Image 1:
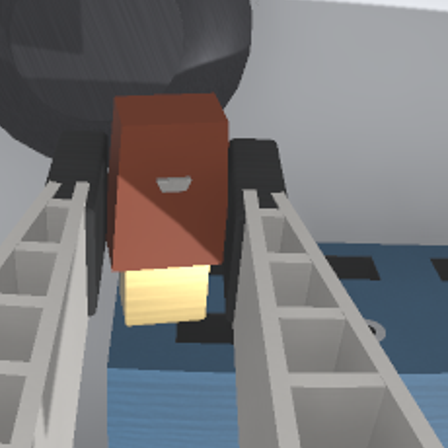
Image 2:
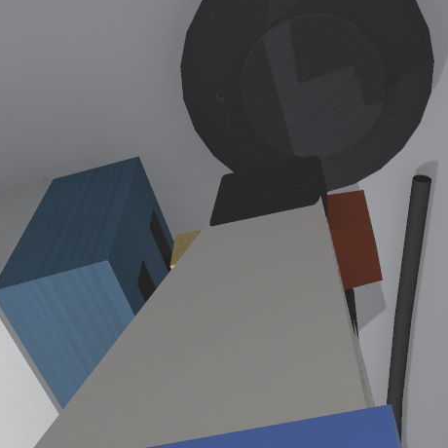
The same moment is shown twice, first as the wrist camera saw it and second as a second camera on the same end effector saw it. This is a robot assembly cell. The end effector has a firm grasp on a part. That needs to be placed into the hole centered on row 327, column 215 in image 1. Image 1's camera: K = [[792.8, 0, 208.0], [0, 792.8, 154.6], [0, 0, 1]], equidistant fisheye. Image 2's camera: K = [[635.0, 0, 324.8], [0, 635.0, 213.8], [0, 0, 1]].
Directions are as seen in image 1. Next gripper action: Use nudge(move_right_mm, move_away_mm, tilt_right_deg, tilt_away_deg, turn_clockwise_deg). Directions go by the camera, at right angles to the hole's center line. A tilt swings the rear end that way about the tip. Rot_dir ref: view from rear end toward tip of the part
nudge(10.5, 11.7, 0, 7, 11)
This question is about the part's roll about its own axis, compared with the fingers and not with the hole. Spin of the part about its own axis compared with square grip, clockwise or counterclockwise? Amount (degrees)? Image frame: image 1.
Counterclockwise, 11 degrees
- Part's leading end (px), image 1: x=161, y=307
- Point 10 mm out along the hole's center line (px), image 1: x=219, y=286
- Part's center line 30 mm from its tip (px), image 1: x=167, y=164
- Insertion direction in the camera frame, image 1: [-0.06, 0.92, 0.39]
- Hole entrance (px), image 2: x=152, y=298
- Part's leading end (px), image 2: x=184, y=273
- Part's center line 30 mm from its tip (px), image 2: x=325, y=245
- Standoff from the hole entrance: 12 mm
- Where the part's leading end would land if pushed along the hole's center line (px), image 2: x=128, y=289
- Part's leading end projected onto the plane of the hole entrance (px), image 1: x=159, y=359
